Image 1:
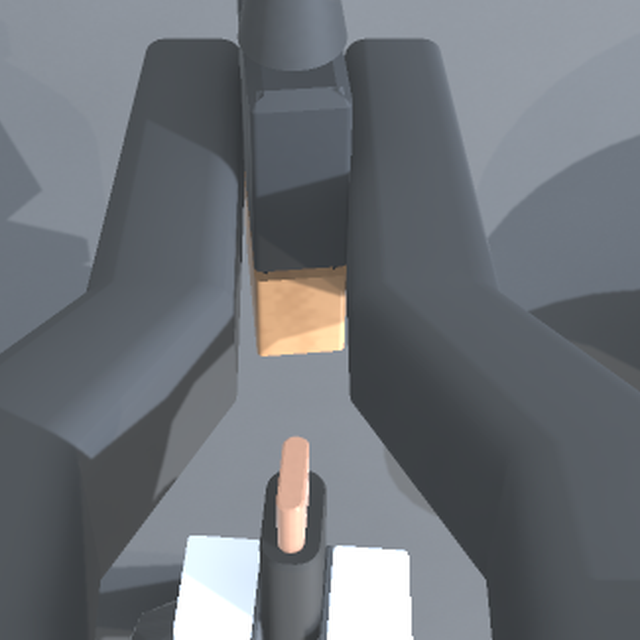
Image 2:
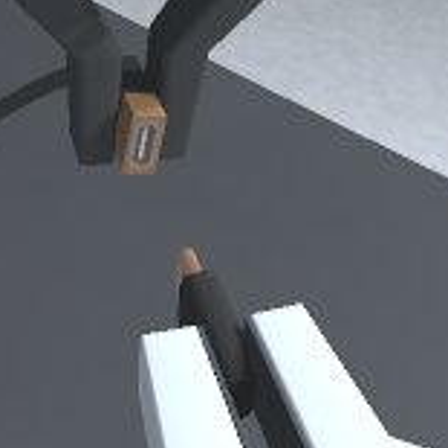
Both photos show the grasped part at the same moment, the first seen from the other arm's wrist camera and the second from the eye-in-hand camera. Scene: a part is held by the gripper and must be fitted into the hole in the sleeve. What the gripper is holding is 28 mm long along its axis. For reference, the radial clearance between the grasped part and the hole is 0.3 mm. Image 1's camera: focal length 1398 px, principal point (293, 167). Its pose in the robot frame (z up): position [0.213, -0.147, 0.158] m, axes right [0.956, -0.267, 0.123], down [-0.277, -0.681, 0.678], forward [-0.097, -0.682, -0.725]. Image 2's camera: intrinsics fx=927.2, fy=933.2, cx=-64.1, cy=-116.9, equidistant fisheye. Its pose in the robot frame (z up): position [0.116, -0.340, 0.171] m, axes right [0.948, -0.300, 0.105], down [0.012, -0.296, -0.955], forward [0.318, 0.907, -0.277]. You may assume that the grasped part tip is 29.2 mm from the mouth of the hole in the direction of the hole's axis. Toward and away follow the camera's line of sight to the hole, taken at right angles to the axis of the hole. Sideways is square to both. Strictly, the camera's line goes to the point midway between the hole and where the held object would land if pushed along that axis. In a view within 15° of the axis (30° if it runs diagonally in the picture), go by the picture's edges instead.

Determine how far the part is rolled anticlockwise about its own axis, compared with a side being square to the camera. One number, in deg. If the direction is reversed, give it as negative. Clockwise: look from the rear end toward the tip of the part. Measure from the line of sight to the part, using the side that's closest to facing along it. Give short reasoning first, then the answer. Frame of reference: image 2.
Across its tip, its midline runs from (176, 269) to (192, 266)
Square to the camera, that would run from (177, 271) to (192, 264)
So it's rolled about 19° clockwise
Final answer: -19
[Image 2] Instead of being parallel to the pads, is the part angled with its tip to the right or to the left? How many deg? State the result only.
0°
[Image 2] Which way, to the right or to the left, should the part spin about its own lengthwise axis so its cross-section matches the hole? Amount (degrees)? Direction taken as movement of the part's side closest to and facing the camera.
10° right
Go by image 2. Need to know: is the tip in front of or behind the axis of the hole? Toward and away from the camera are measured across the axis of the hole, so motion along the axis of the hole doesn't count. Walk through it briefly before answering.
Image 2: tip at (184, 268), hole at (144, 145)
Image 1: tip at (293, 472), hole at (293, 289)
Let g be the gap along the axis, d the offset away from image 2's camera, and s the offset to the right in image 2
s ≈ -1.5 mm
In image 2 it looks 19.9 mm out along the axis: 0.59 g + 0.8 d + 0.01 s = 19.9
In image 1 it looks 16.5 mm out along the axis: 0.66 g - 0.69 d + 0.3 s = 16.5
Solving: g = 29.2 mm, d = 3.4 mm
Final answer: Behind
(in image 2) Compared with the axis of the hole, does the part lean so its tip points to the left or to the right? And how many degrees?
0°
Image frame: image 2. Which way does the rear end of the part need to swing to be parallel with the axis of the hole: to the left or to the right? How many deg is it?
0°
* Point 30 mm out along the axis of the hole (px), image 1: (293, 511)
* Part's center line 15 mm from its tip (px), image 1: (293, 561)
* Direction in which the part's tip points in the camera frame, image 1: [0.00, -0.73, -0.68]
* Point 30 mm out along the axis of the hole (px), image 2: (189, 253)
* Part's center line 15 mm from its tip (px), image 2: (211, 334)
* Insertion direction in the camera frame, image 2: [-0.04, -0.30, 0.95]
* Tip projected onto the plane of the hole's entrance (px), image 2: (142, 162)
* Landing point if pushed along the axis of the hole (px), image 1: (292, 254)
